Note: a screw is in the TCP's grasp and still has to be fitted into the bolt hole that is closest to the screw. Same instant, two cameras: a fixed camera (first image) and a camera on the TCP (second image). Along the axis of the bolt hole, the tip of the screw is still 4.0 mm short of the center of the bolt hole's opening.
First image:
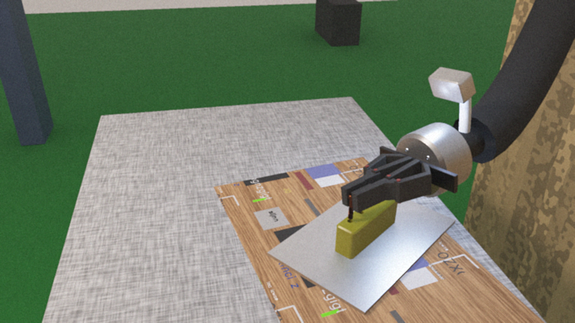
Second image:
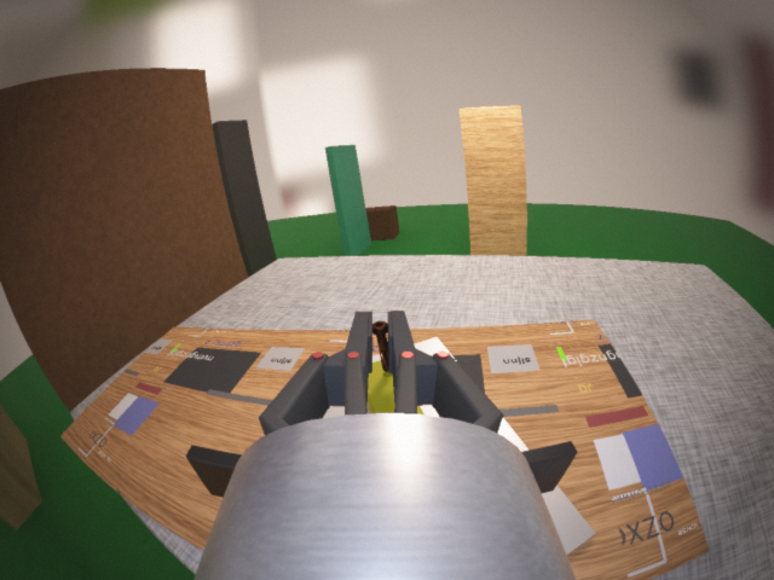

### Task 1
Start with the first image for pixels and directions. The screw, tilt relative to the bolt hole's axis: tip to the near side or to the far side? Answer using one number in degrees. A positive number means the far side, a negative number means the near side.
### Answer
0
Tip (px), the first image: (350, 218)
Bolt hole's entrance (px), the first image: (350, 221)
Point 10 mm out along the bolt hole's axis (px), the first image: (350, 214)
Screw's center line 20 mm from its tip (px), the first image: (351, 204)
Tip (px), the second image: (387, 369)
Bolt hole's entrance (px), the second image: (388, 373)
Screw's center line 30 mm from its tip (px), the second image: (380, 329)
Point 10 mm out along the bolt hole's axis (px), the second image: (385, 361)
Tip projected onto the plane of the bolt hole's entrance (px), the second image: (388, 373)
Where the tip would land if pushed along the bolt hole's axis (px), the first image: (350, 220)
